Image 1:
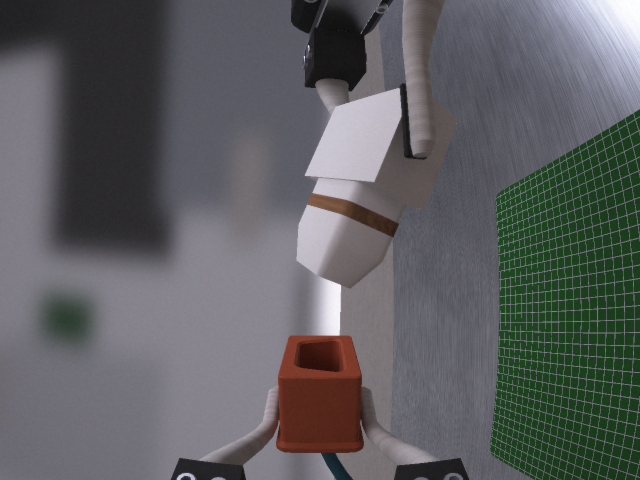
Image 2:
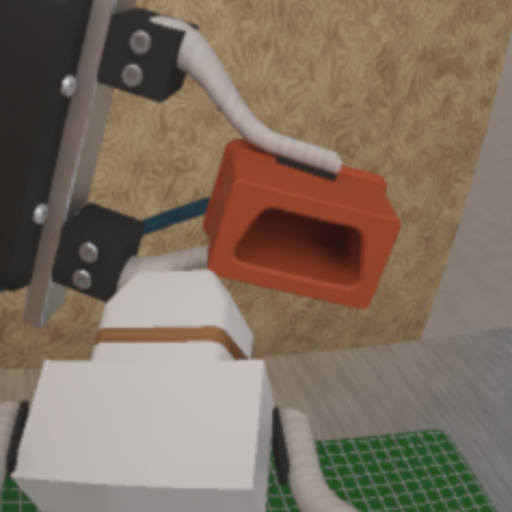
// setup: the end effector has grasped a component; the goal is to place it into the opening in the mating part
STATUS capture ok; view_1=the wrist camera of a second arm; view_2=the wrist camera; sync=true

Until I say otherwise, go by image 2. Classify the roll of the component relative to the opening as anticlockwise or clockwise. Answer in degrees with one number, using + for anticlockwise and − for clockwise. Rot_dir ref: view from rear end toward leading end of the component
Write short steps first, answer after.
Across its leading end, its midline runs from x=130, y=287 to x=225, y=283
Matched to the opening, that would run from x=129, y=273 to x=224, y=296
So it's rolled about 25° anticlockwise
Answer: 25

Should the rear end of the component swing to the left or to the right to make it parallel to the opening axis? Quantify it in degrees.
right, 7 degrees

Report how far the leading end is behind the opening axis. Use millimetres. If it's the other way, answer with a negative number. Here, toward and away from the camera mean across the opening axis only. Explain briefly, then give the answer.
Image 2: leading end at x=177, y=285, opening at x=304, y=248
Image 1: leading end at x=320, y=272, opening at x=319, y=353
Let g be the gap along the axis, d the offset away from image 2's camera, and s the offset to the right in image 2
s ≈ -25.9 mm
In image 2 it looks 1.5 mm out along the axis: 0.45 g + 0.88 d + 0.15 s = 1.5
In image 1 it looks 19.0 mm out along the axis: 0.94 g + 0.12 d + 0.33 s = 19.0
Solving: g = 30.5 mm, d = -9.5 mm
Answer: -9.5

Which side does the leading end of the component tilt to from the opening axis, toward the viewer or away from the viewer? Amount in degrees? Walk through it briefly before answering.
If it were straight, the component would be seen about 29° from end-on
It's seen about 52° from end-on
Its rear end leans 52 - 29 = 23° away from the viewer, so its leading end points toward the viewer
Answer: toward, 23 degrees
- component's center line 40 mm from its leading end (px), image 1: x=384, y=121
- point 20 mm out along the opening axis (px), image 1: x=319, y=293
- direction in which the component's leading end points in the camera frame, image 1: [-0.40, 0.92, 0.02]
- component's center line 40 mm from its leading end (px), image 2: x=140, y=485
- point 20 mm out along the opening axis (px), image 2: x=314, y=292
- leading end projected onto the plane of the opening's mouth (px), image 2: x=184, y=218
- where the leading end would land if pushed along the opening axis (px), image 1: x=320, y=389
